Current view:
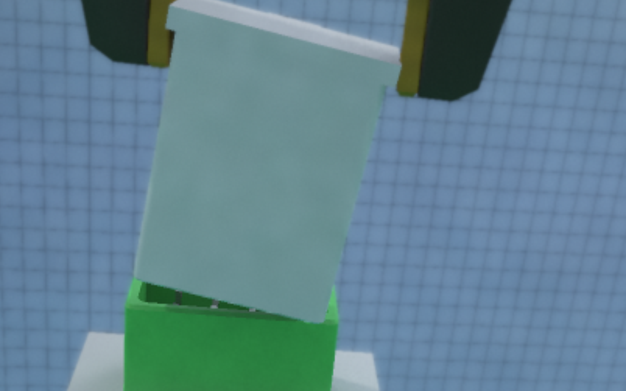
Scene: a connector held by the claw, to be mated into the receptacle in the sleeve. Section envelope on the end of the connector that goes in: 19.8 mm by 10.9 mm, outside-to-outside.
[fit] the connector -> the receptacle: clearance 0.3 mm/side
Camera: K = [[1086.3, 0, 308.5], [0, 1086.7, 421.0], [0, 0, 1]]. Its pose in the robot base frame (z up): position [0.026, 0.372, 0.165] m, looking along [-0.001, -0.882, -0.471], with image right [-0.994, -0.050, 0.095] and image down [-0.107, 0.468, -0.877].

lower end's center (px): (233, 285)
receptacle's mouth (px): (234, 289)
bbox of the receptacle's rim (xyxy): [136, 263, 328, 316]
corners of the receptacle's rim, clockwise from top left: (147, 263), (324, 277), (328, 316), (136, 301)
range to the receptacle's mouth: 12.2 cm
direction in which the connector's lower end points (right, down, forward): [-0.23, 0.86, 0.45]
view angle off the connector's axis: 69°
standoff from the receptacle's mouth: 0.0030 m
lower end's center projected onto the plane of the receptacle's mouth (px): (231, 311)
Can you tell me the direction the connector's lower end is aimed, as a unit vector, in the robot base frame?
[0.14, 0.02, -0.99]
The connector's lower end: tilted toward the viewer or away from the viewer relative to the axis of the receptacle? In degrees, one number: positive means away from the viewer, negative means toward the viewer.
0
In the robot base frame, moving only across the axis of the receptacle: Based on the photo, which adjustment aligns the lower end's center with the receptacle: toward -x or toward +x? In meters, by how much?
0.0004 m +x
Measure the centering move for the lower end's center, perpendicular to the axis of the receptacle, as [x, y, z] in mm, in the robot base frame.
[0.4, -6.4, 0.0]
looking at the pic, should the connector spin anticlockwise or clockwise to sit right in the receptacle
anticlockwise
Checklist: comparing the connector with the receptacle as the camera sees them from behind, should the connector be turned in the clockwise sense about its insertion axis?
No
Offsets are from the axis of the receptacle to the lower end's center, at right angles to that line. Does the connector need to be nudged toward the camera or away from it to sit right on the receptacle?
Away from it
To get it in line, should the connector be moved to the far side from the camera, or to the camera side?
To the far side from the camera, 6.4 mm.
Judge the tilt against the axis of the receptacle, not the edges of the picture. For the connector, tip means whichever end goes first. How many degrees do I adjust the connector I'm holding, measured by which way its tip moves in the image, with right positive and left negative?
8°
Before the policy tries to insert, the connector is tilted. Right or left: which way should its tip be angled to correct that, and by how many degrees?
Right, 8 degrees
